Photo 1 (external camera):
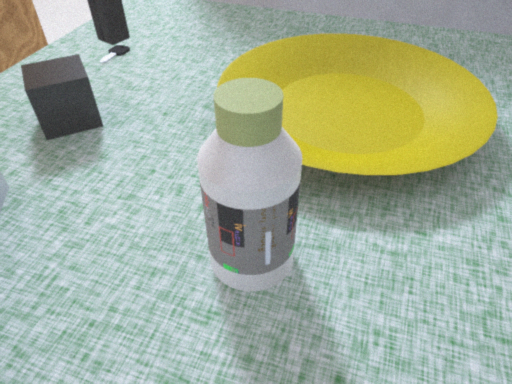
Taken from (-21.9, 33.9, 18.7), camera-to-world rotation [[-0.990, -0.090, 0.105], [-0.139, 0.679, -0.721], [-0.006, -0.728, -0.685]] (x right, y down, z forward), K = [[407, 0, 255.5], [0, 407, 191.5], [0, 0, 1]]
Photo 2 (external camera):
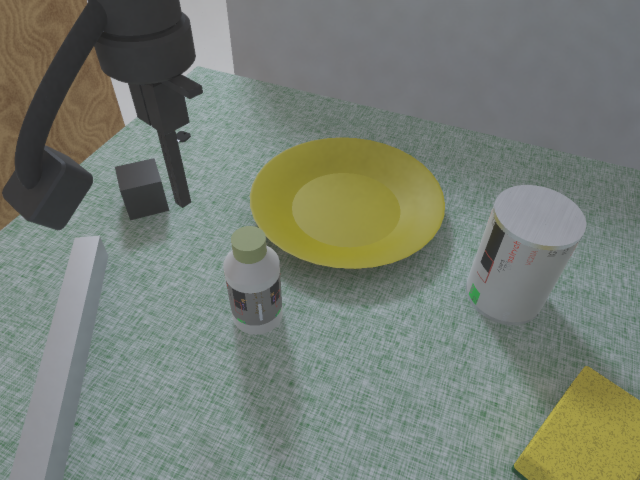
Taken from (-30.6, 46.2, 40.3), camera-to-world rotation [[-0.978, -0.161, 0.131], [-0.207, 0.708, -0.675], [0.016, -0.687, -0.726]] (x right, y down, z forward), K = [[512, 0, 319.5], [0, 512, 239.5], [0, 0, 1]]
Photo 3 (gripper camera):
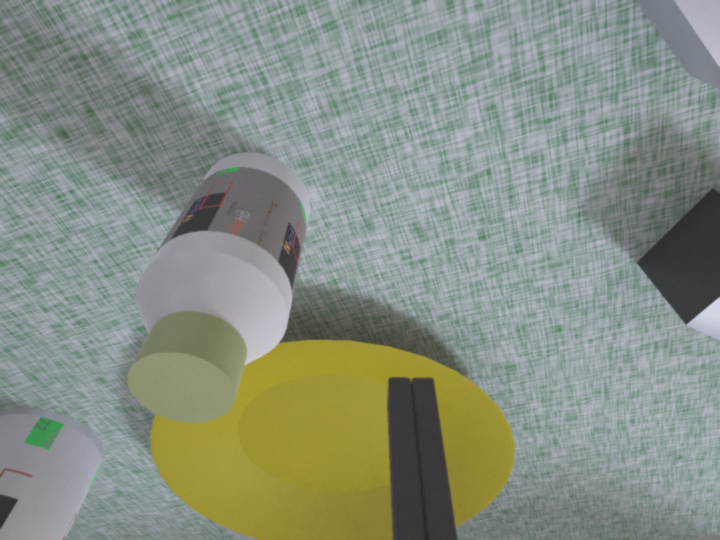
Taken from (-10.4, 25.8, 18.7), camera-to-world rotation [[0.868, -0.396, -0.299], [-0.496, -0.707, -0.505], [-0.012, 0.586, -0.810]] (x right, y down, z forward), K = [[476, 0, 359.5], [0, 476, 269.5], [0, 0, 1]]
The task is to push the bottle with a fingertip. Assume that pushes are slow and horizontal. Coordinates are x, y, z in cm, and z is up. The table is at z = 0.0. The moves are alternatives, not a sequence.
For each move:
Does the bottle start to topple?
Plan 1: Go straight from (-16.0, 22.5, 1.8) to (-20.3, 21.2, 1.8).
No.
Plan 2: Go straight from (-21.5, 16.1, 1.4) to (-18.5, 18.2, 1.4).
No.
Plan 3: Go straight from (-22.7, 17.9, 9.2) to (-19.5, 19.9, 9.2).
Yes.
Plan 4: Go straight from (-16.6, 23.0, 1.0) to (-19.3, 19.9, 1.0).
No.
